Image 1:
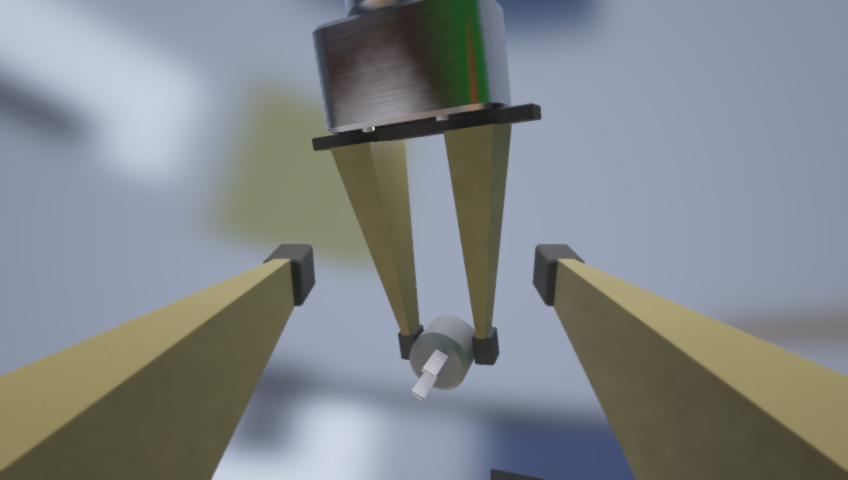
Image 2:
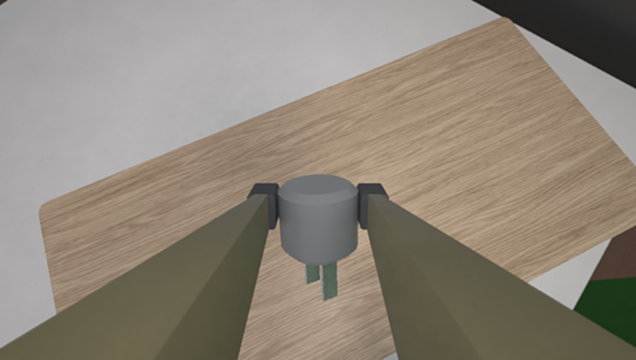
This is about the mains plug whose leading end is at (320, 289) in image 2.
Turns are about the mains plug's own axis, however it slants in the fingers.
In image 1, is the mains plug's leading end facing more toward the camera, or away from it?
Toward
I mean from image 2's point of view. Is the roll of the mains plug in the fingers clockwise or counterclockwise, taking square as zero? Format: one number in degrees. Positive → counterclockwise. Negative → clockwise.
31
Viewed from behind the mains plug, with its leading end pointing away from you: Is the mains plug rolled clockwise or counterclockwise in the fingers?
Counterclockwise
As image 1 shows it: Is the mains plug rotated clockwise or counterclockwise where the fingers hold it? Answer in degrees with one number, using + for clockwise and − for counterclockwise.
31
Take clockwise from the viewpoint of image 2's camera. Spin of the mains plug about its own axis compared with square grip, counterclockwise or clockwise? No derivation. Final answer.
Counterclockwise
